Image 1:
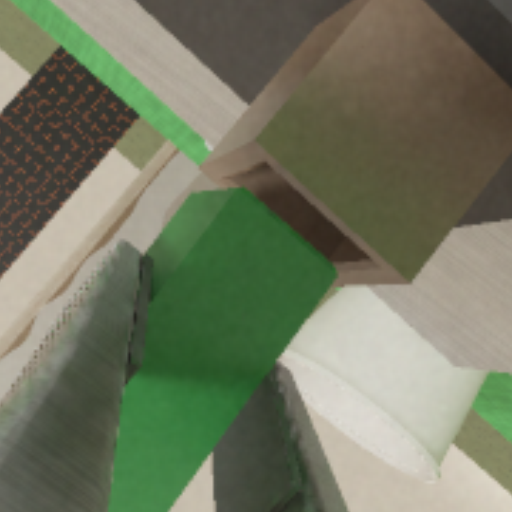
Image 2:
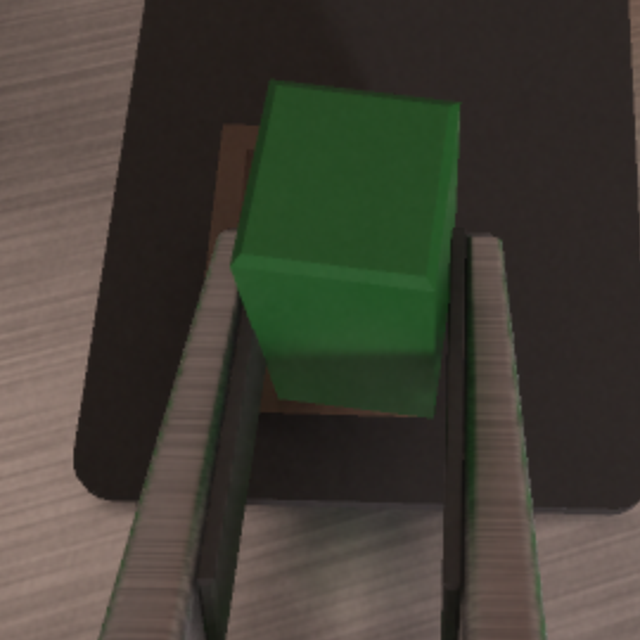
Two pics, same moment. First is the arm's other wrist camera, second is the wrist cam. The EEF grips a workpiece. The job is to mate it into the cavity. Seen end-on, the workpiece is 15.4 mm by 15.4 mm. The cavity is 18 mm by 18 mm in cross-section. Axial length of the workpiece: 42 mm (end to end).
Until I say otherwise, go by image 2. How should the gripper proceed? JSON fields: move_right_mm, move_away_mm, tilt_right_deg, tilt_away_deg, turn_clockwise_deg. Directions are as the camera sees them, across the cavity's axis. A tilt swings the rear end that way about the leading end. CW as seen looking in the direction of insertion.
{"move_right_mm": -4.2, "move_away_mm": 12.4, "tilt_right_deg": 2, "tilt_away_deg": -1, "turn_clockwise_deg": -6}

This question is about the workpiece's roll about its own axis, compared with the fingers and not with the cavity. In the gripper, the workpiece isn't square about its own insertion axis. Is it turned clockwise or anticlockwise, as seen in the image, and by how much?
clockwise, 6°
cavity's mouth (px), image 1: (296, 221)
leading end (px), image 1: (265, 227)
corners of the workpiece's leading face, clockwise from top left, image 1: (201, 191), (244, 186), (334, 265), (284, 262)
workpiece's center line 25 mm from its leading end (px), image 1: (136, 401)
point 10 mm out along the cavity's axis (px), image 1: (248, 280)
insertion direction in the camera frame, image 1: [0.62, -0.76, 0.18]
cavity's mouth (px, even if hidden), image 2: (327, 237)
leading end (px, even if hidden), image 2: (368, 332)
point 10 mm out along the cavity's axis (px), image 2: (325, 205)
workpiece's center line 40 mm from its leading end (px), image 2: (349, 187)
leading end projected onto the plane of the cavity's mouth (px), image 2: (368, 349)
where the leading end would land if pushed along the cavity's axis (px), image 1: (299, 184)
